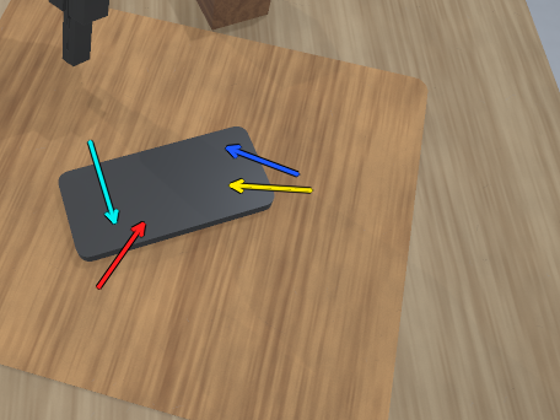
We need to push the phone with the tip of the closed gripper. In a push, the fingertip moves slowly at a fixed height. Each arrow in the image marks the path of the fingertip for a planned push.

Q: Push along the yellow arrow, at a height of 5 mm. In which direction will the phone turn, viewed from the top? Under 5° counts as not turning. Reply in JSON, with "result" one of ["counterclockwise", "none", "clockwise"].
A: {"result": "none"}
